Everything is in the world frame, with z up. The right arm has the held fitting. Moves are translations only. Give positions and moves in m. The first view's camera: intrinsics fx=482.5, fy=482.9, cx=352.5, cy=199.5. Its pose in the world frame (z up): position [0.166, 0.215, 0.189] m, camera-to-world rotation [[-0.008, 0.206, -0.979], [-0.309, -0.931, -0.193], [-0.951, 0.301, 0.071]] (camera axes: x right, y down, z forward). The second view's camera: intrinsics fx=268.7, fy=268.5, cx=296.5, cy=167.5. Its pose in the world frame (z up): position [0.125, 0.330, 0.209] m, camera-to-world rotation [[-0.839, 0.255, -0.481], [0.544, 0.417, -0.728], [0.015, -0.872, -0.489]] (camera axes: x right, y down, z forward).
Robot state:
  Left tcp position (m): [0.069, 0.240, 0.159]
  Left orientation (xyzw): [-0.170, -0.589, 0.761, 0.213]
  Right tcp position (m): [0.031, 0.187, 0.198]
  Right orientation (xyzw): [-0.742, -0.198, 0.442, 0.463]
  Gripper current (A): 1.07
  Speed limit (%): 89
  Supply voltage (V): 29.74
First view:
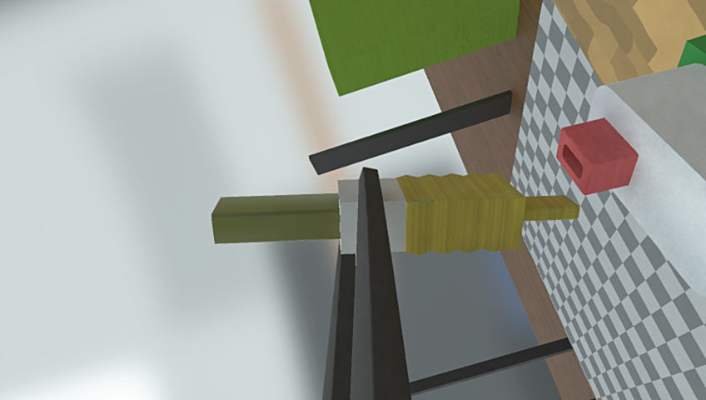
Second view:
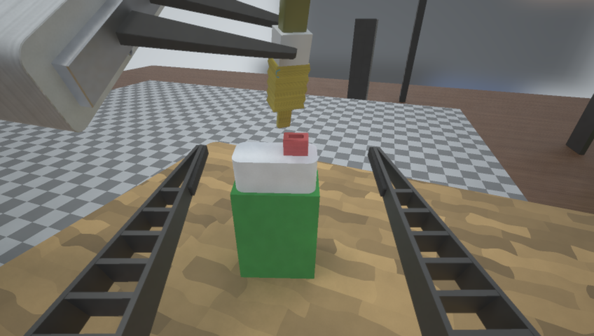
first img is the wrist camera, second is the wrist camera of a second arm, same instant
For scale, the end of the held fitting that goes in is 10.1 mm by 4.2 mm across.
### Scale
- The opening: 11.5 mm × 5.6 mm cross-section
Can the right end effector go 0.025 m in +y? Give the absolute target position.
[0.031, 0.212, 0.198]
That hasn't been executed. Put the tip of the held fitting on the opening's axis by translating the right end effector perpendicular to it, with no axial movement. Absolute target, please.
[0.028, 0.199, 0.197]
